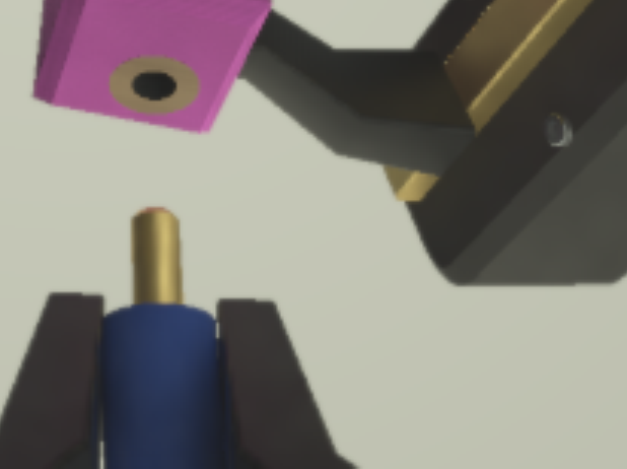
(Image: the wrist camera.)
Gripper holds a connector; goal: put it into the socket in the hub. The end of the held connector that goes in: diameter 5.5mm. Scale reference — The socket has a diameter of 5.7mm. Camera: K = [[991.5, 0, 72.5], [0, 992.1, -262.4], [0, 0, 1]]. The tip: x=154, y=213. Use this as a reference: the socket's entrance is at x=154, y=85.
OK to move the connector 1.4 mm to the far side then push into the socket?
Not yet. That move goes the wrong way. Tilt the connector's rear end 10° to the near side, pivoting on its tip. Move the connector 1.4 mm to the near side. Then push it straight in.
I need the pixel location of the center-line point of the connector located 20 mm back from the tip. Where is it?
x=162, y=422
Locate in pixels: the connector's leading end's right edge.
x=171, y=213
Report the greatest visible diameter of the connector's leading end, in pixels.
34 px
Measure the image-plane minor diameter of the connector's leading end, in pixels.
13 px
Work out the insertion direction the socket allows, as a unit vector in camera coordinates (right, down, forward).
[0.06, -0.55, 0.83]
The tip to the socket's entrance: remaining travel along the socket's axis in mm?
16.2 mm
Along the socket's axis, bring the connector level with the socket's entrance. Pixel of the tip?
x=153, y=92
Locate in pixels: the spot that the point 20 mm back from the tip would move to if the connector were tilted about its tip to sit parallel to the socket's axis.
x=156, y=409
